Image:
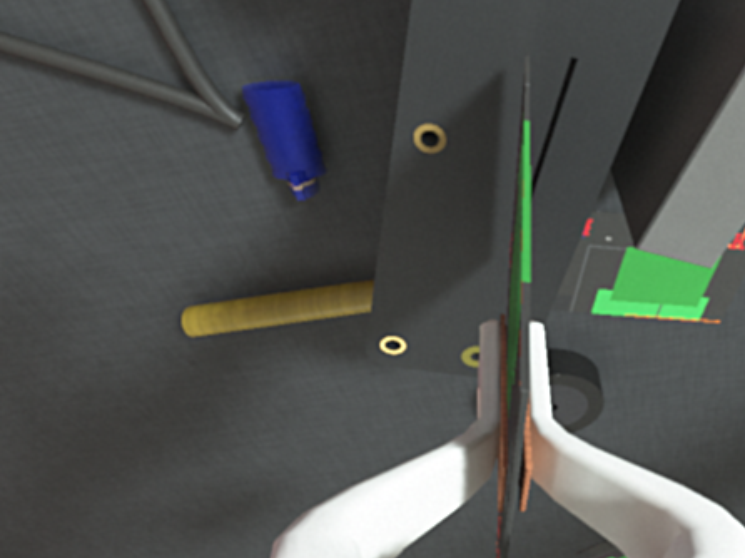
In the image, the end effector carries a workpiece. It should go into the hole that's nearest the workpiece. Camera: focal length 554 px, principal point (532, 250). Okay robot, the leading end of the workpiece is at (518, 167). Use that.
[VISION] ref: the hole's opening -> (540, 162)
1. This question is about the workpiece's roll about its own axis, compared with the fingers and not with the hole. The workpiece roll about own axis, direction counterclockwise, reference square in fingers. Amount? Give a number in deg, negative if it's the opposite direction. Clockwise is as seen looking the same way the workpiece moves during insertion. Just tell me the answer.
0.0

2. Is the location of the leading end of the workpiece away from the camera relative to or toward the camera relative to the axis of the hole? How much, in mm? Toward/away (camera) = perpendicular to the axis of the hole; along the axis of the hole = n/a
Toward, 2 mm

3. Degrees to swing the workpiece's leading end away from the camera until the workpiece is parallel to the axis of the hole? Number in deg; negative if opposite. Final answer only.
-1.1

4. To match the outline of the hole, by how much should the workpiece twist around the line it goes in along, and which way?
Clockwise, 10.5°.

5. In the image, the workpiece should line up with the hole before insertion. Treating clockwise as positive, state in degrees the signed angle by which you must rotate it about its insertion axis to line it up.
+10.5°

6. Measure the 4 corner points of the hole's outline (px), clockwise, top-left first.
(570, 59), (577, 61), (517, 244), (511, 243)

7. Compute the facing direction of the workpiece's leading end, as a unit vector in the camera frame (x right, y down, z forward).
[0.00, -0.62, 0.78]

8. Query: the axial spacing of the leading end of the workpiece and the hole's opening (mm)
5 mm

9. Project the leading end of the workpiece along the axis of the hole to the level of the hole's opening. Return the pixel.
(517, 156)

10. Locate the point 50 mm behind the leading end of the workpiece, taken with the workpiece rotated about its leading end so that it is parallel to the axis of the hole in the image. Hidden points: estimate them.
(528, 319)
